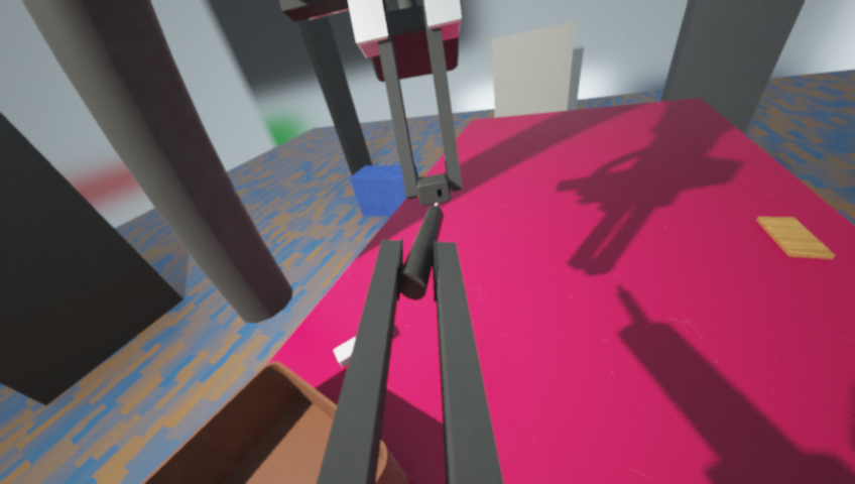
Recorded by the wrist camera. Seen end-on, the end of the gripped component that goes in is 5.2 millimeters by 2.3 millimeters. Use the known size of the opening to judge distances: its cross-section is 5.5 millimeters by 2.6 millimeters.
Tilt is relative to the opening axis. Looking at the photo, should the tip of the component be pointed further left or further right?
It should be pointed further left.

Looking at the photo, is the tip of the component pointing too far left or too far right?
It's pointing too far right.

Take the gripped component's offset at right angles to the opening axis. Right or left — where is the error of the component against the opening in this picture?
Left
